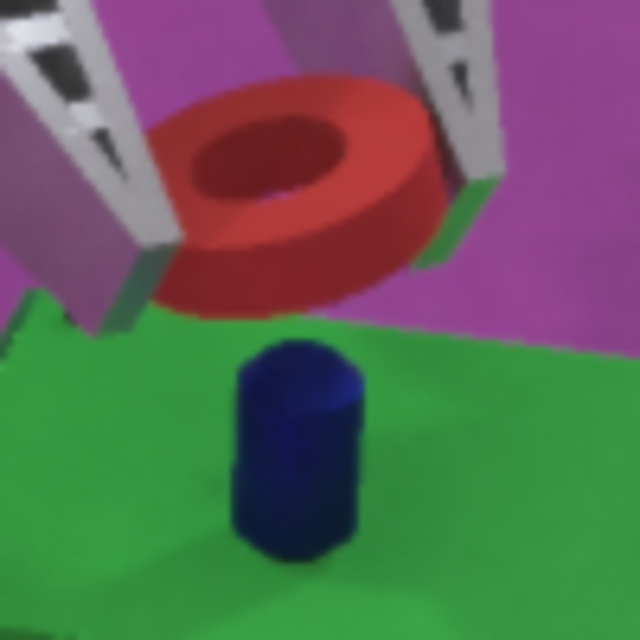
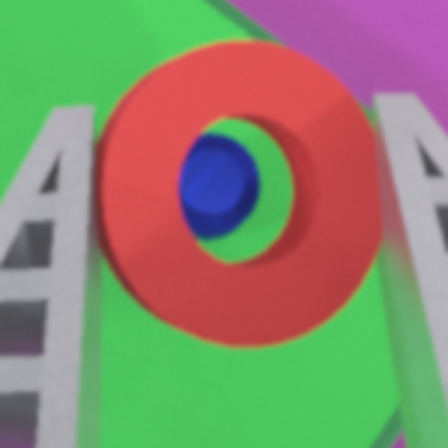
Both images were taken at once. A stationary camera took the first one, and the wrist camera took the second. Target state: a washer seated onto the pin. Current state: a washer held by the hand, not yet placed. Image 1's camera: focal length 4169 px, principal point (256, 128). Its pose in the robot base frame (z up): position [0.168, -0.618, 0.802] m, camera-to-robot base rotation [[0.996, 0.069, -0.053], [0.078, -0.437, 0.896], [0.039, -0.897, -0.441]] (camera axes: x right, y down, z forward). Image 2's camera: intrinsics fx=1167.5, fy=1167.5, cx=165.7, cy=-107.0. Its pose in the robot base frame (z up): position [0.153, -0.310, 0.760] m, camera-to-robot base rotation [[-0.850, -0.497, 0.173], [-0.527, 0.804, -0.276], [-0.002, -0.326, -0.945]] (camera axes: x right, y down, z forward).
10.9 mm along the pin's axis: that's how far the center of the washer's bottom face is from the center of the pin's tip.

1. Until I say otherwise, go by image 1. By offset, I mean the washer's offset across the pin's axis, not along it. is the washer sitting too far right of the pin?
no
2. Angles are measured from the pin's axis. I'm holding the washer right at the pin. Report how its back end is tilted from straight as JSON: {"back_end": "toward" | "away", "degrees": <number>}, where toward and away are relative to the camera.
{"back_end": "toward", "degrees": 3}
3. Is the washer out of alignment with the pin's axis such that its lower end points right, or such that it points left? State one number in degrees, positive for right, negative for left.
+15
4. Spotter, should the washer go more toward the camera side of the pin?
Yes
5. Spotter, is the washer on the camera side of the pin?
No
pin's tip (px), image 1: (301, 358)
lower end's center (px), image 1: (286, 232)
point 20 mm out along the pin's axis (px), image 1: (313, 137)
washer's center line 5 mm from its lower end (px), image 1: (273, 179)
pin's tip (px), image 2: (211, 181)
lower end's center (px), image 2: (226, 189)
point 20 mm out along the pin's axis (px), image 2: (219, 160)
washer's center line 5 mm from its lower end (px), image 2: (242, 189)
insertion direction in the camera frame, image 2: [0.00, 0.33, 0.95]
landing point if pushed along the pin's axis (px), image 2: (221, 198)
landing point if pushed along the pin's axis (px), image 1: (280, 351)
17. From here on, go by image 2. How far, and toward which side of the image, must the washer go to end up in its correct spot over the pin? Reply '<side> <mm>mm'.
left 1.0mm
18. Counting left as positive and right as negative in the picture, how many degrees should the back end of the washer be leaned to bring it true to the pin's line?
14°
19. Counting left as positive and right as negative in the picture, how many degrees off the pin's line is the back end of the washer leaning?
-14°
